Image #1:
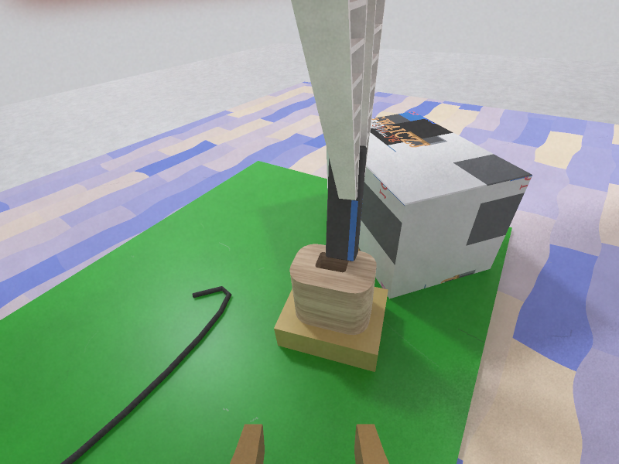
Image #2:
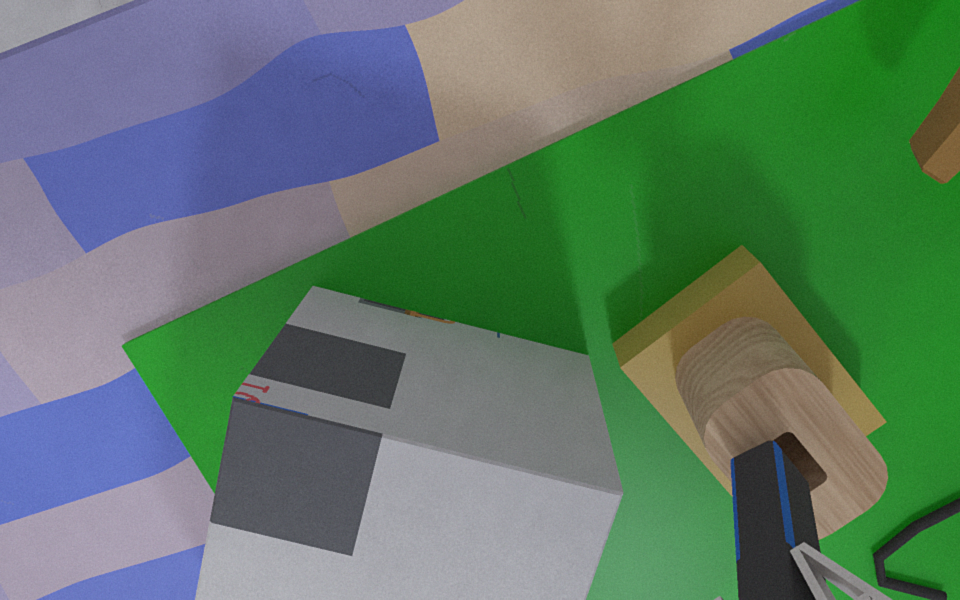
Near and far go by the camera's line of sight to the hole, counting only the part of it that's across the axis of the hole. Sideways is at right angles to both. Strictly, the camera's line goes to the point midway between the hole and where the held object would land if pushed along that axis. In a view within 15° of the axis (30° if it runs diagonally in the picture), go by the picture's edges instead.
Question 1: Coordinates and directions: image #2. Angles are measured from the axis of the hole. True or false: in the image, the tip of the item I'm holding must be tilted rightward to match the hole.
False
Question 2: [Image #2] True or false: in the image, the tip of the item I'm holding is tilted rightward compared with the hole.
True
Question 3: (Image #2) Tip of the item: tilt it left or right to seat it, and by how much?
Left by 15°
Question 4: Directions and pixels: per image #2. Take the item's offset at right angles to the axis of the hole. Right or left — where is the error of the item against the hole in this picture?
Left
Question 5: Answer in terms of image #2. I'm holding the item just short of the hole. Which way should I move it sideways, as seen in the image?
Right.
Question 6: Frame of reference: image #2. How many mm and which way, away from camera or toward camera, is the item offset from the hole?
4 mm toward the camera.
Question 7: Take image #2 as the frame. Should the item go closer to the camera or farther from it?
Farther
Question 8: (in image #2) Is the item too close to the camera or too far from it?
Too close
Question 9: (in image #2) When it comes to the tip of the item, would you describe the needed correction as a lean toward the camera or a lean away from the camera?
Away
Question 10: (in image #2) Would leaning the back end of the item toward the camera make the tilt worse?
No
